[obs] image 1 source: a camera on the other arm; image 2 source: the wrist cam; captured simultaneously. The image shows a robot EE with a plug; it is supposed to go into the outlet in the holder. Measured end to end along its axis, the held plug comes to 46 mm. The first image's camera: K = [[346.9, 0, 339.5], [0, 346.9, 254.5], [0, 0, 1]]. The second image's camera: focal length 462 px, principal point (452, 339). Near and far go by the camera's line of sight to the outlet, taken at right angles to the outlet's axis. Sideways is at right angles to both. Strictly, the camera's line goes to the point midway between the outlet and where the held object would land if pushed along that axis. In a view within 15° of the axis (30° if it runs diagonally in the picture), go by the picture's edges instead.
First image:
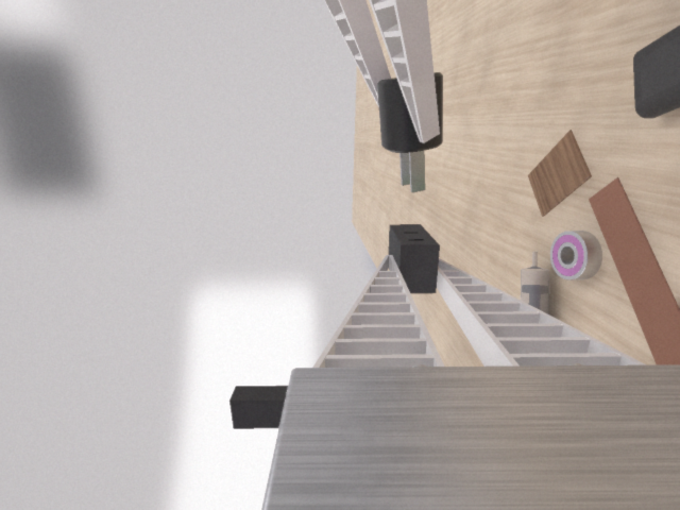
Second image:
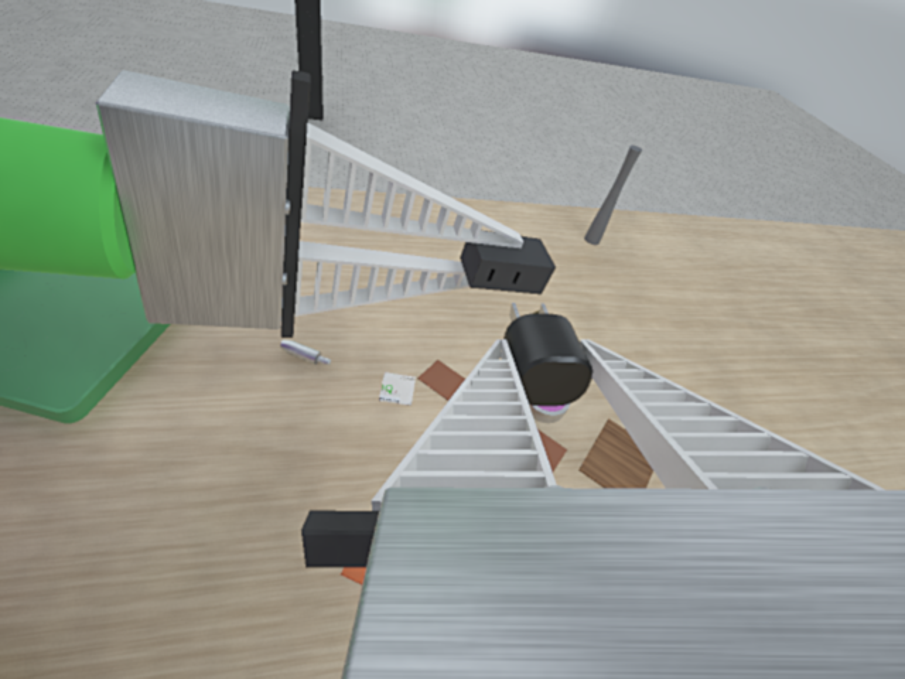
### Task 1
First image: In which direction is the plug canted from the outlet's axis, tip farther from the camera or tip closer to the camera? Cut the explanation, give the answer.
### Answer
farther

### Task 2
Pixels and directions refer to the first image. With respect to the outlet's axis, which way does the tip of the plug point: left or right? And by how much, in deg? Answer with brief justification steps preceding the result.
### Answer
Tip at (412, 188)
30 mm back along its center line: (410, 118)
If it were straight, that would be at (416, 117)
The difference has a component of 6.1 px left
At about 2.4 px/mm, that's 6.1 / 2.4 = 2.5 mm
Its back end leans asin(2.5 / 30) = 5° that way, so its tip points right
=> right, 5 deg

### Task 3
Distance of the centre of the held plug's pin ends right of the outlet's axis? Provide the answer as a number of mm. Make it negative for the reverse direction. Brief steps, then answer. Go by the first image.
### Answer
Tip at (412, 188), outlet at (413, 236)
Gap along the axis ≈ 21.9 mm
Pushed straight in, it lands at (410, 234)
Its miss has a component of 3.3 px left
Scale that way ≈ 2.15 px/mm
Offset = 3.3 / 2.15 = 1.5 mm
=> -1.5

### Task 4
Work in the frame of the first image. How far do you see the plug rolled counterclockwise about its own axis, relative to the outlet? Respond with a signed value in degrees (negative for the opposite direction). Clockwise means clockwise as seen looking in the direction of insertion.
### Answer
+10

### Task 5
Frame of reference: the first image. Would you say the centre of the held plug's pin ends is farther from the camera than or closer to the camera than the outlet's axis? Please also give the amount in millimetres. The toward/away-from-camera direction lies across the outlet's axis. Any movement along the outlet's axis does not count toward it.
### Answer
farther, 3.7 mm

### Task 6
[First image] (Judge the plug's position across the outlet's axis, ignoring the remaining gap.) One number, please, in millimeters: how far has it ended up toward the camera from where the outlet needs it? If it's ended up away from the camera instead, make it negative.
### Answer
-3.7 mm

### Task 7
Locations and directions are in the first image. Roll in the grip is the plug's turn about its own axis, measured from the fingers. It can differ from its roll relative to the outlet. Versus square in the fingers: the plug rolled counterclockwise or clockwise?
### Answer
clockwise

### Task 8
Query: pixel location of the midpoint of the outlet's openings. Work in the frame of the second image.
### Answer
(503, 276)

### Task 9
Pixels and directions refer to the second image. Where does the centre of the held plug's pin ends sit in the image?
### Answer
(526, 308)

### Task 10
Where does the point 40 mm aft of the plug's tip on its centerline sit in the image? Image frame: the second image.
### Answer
(550, 373)

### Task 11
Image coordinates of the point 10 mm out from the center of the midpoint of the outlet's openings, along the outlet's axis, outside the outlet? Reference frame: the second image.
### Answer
(509, 291)

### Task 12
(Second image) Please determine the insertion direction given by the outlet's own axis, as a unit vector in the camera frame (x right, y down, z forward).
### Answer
[-0.20, -0.73, 0.66]

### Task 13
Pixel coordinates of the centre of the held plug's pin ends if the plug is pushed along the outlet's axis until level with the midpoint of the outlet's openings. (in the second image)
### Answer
(512, 276)

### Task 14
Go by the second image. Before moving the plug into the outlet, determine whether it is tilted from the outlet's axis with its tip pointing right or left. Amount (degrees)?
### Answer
right, 2 deg

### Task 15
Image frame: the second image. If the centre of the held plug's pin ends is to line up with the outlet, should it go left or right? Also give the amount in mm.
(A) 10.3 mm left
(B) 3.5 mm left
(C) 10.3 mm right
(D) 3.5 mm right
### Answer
B

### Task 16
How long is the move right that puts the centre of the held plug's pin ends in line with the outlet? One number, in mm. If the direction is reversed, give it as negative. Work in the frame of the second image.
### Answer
-3.5
